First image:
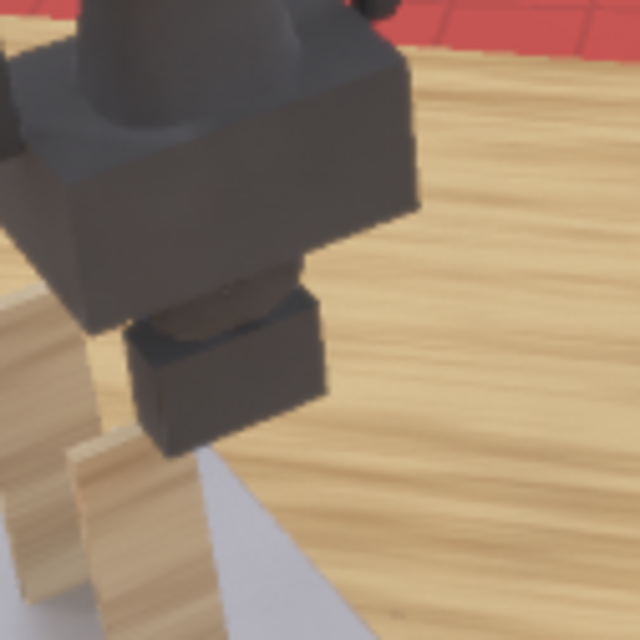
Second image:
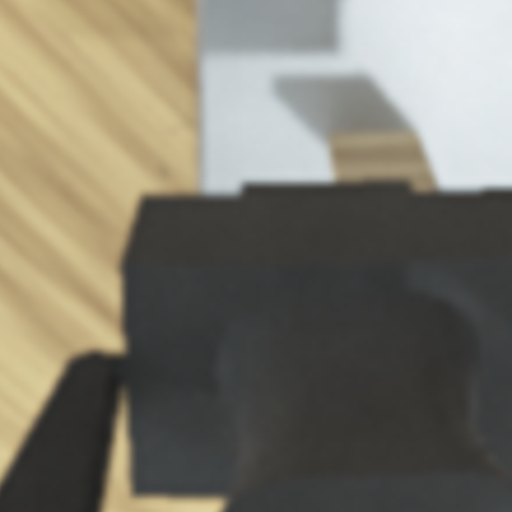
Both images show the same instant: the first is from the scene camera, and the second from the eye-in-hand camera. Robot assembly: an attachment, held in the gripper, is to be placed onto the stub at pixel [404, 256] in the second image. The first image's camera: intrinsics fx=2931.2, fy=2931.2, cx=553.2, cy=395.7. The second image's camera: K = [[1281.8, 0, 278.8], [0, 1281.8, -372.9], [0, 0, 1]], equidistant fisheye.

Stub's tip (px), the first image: [127, 432]
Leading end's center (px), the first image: [233, 409]
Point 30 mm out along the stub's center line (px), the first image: [79, 188]
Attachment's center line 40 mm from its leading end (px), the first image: [188, 76]
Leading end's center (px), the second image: [325, 213]
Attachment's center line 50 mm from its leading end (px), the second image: [356, 441]
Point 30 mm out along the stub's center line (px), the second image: [439, 387]
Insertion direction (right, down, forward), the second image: [-0.02, 0.06, 1.00]
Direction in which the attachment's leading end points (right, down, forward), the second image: [-0.01, 0.11, 0.99]
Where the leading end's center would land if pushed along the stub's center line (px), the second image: [324, 201]
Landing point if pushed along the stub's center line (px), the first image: [237, 435]
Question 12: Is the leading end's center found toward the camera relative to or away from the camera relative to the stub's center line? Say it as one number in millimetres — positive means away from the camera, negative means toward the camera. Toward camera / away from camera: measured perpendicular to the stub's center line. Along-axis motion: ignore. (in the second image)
-9
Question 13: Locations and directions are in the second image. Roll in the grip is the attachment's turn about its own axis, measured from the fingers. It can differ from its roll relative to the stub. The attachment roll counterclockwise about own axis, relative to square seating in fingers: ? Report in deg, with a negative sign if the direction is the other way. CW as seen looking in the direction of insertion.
0
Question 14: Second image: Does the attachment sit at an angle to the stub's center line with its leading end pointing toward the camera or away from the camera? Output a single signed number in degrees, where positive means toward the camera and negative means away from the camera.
-3
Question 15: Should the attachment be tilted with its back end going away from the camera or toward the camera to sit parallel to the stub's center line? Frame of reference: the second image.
Away
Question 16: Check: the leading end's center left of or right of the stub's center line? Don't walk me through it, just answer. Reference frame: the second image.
Left
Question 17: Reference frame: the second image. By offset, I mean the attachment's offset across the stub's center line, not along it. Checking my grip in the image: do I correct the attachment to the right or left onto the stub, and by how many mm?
Right, 7 mm
